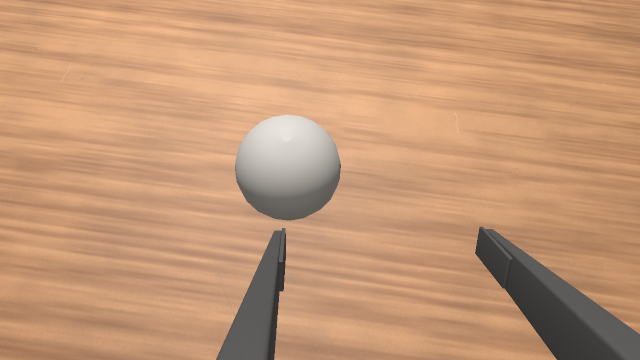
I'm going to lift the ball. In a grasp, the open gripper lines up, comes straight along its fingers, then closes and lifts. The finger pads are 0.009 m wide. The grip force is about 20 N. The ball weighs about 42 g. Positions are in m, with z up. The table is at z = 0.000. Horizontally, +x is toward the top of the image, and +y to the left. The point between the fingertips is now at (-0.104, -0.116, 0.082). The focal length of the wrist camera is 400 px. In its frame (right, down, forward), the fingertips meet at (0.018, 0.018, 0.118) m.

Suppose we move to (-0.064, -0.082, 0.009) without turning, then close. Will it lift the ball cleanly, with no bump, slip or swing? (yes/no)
no
